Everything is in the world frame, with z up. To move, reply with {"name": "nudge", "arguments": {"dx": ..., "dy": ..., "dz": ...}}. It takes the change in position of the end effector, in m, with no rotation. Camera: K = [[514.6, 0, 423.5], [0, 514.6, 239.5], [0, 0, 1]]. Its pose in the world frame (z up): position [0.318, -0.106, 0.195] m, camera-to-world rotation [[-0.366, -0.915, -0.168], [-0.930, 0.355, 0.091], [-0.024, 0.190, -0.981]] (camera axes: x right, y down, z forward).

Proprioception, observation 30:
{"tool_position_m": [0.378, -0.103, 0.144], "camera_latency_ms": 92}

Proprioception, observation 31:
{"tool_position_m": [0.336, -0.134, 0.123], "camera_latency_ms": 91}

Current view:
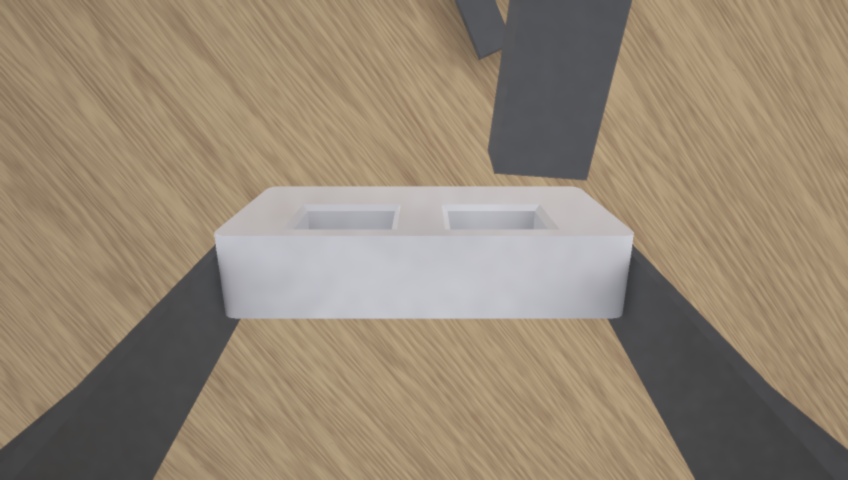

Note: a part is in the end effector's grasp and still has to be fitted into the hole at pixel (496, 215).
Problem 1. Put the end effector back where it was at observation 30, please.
{"name": "nudge", "arguments": {"dx": 0.042, "dy": 0.031, "dz": 0.021}}
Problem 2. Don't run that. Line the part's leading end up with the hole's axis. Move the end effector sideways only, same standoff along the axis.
{"name": "nudge", "arguments": {"dx": 0.005, "dy": 0.000, "dz": -0.031}}
